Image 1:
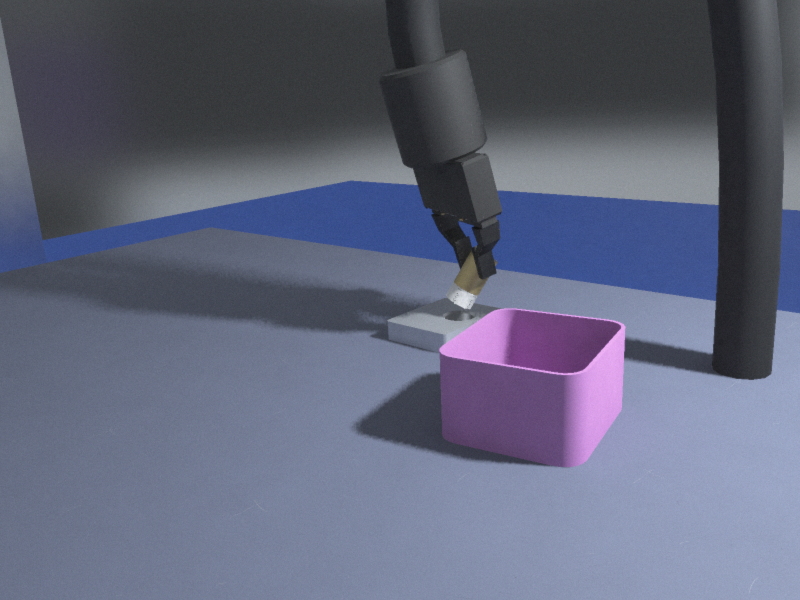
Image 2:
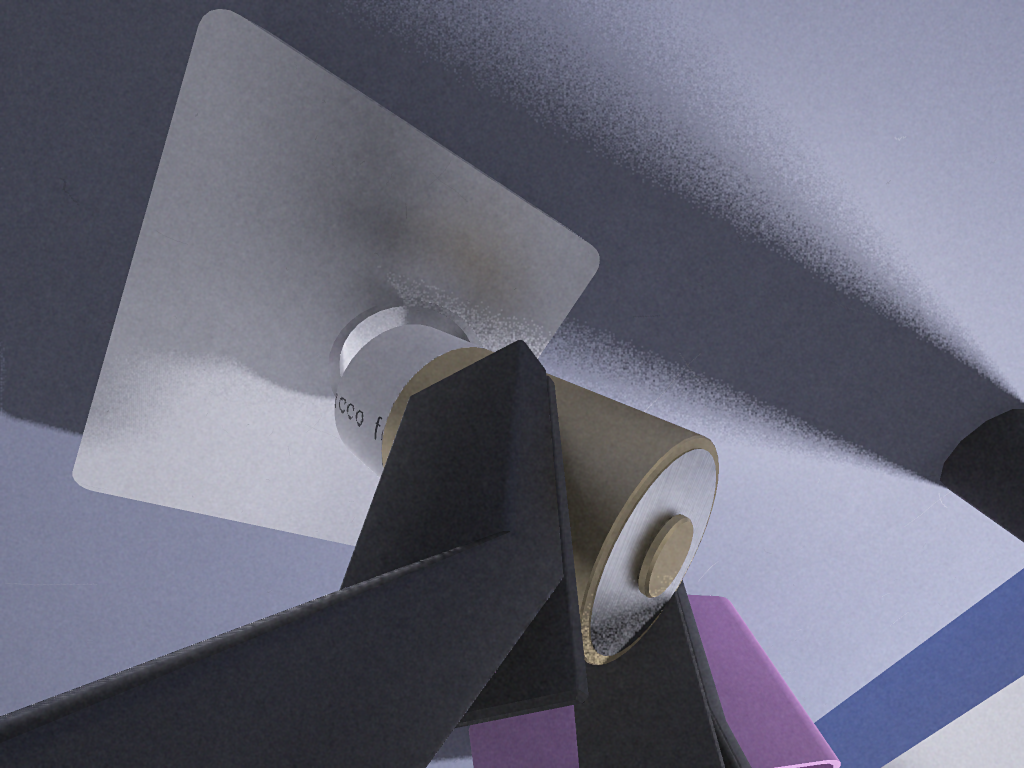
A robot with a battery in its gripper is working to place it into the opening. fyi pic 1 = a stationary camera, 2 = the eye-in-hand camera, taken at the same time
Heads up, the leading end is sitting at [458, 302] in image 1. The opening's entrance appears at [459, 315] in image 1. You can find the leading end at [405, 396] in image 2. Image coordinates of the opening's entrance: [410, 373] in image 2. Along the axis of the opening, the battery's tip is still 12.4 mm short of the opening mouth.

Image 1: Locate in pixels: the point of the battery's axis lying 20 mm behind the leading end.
[468, 283]
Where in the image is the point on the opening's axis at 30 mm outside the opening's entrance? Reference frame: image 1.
[458, 284]
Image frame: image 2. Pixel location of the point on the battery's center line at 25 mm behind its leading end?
[501, 454]
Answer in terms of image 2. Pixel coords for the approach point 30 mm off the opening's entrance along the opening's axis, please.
[418, 473]
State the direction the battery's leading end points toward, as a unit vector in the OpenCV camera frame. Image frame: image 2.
[-0.68, -0.31, 0.66]
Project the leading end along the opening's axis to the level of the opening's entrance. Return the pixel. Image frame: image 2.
[403, 363]
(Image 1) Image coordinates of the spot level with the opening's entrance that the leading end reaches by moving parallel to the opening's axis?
[458, 314]
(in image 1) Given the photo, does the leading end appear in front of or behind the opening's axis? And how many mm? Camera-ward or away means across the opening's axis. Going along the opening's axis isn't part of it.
2.5 mm behind
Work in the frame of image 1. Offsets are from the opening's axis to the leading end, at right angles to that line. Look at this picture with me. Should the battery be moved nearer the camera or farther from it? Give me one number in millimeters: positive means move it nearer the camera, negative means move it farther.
+2.5 mm
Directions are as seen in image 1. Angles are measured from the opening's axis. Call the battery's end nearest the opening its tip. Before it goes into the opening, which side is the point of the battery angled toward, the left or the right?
It's angled toward the left.
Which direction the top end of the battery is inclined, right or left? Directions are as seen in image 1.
It is inclined to the right.
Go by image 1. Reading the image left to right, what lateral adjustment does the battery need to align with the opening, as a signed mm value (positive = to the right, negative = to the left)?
+0.8 mm
